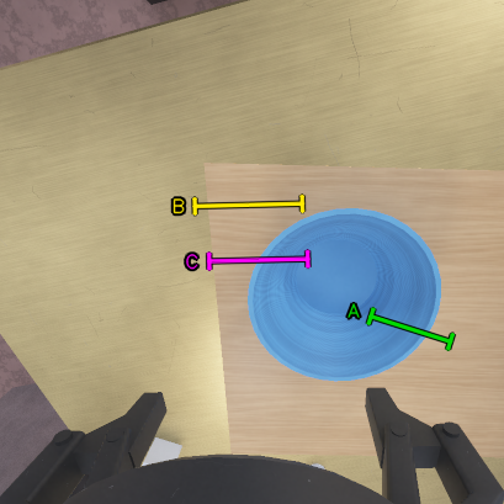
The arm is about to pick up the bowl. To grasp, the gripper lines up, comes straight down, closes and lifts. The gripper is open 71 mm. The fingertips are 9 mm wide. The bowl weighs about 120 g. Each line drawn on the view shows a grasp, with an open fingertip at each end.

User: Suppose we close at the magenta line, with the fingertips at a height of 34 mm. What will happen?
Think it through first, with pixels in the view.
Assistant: Open fingertips: (209, 261) and (307, 258)
Way in: clear.
The fingers overlap it by 19 mm from their tips.
Width at the pads: 19 mm
Once gripped, the pads press on it about 25° from head-on.
Weight: about 120 g
Center of mass: (339, 288), 60 mm horizontally from the middle of where it's gripped
That's more twist than the pads can resist.
Answer: It swings in the fingers, since they grip too far from its center of mass.
